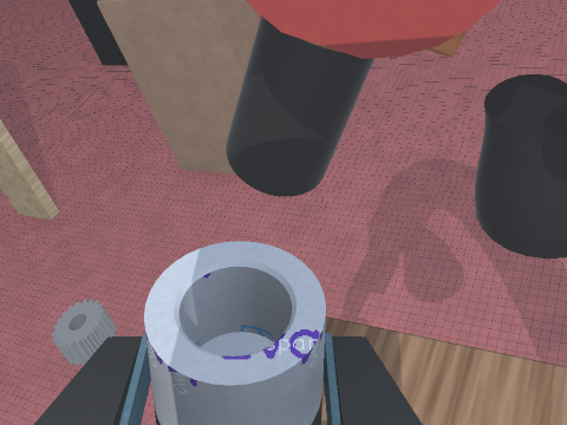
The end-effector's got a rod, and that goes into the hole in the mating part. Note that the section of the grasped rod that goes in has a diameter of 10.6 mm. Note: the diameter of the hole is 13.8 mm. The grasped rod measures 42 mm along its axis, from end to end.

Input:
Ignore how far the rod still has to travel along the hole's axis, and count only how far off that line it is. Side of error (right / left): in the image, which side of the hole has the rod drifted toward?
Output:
Right

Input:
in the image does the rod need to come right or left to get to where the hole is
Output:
left

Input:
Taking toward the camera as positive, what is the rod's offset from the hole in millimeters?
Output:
3.1 mm

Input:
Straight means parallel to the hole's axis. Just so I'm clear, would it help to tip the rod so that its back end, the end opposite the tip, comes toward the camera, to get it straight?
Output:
No

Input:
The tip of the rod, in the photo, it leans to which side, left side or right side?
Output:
left

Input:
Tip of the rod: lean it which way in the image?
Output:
Right

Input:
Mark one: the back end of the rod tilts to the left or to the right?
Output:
right
